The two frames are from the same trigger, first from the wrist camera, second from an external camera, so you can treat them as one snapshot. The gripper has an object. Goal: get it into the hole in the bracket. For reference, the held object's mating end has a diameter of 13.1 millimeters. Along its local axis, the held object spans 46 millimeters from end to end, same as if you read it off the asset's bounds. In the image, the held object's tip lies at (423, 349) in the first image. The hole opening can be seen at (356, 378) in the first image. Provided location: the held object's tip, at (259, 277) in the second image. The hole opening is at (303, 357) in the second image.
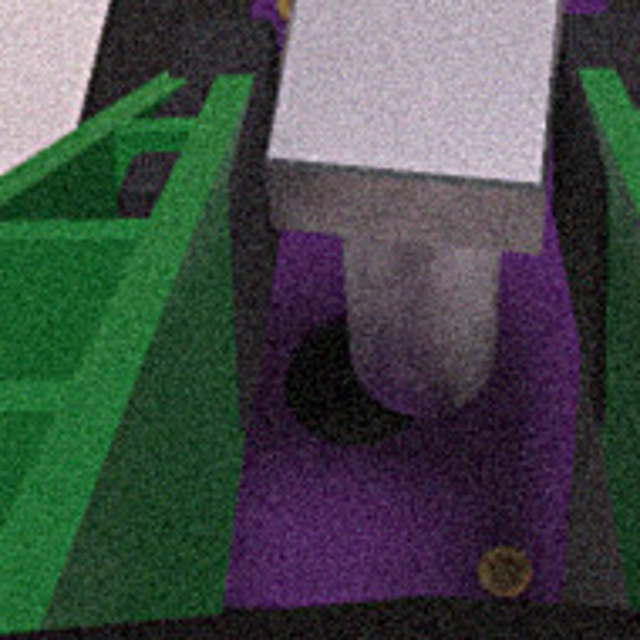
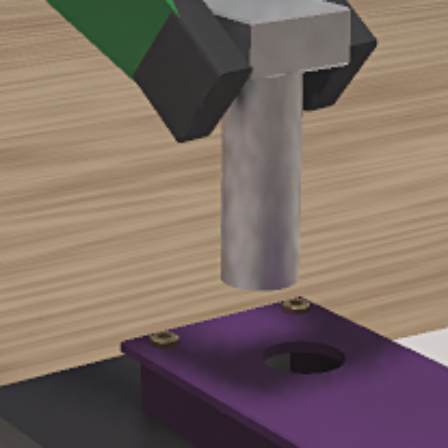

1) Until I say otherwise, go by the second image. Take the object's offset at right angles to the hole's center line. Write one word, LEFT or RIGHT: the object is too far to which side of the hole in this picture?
LEFT
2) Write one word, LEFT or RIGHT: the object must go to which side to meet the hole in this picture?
RIGHT
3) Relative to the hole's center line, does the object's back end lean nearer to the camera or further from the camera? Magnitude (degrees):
0°
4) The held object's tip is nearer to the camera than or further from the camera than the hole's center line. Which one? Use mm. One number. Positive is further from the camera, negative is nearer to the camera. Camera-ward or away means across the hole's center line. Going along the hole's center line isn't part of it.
-1.7
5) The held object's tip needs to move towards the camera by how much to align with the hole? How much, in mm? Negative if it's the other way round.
-1.7
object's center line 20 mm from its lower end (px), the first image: (421, 241)
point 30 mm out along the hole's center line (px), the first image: (344, 227)
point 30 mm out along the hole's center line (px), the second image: (307, 188)
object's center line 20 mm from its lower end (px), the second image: (261, 162)
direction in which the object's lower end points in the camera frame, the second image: [0.00, 0.96, 0.28]
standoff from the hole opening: 14.8 mm
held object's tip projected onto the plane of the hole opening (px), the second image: (258, 360)
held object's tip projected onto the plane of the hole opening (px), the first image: (424, 417)
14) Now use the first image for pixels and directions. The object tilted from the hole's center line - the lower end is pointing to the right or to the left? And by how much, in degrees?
0°
